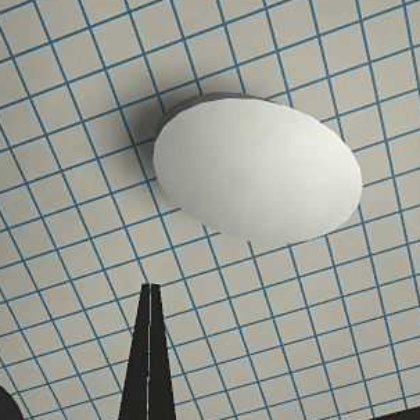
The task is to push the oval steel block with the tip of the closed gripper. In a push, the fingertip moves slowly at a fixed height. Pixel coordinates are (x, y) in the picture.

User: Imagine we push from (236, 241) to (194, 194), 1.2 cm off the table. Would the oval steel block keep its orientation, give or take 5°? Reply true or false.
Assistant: false
